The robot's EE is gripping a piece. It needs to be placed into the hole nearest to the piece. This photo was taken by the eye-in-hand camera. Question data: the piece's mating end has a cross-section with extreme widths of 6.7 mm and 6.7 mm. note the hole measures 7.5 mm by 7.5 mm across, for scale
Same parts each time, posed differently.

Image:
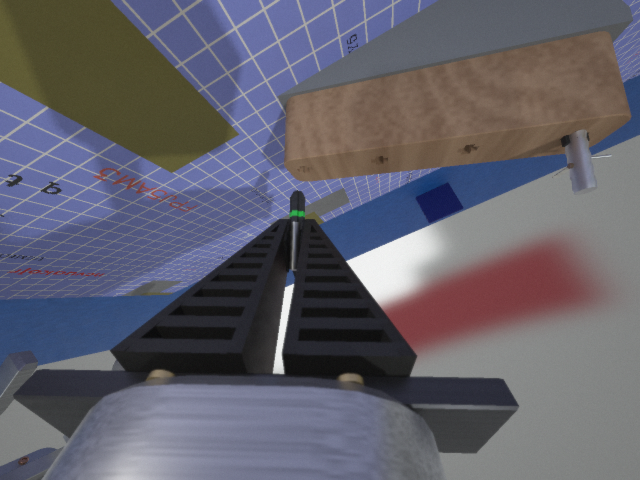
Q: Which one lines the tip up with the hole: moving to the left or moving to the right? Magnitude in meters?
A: Right, 0.0033 m
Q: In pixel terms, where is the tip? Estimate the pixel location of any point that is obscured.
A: (297, 191)
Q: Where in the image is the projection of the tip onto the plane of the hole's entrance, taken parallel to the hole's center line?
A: (298, 170)

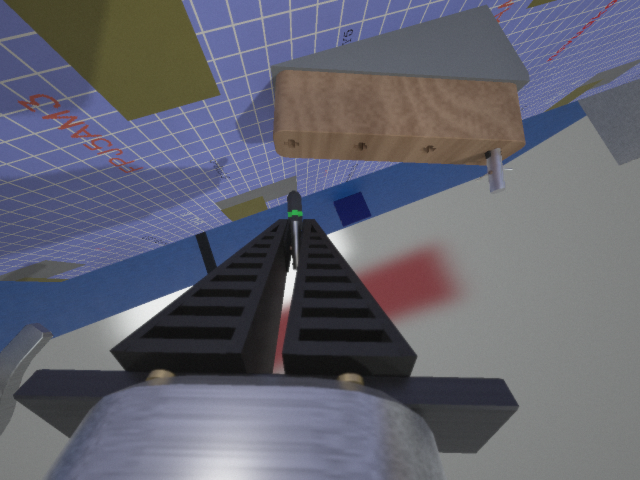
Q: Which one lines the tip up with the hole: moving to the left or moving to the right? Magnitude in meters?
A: Left, 0.0020 m
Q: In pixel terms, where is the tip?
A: (293, 192)
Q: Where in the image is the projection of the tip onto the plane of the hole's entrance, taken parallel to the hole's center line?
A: (295, 143)

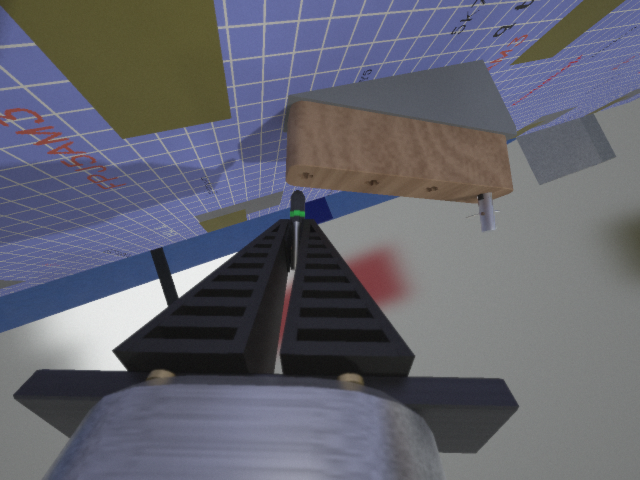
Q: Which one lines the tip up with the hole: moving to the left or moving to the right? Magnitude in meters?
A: Right, 0.0032 m
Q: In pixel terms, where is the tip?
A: (298, 191)
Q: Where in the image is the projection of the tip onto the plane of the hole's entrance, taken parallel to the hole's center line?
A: (298, 175)
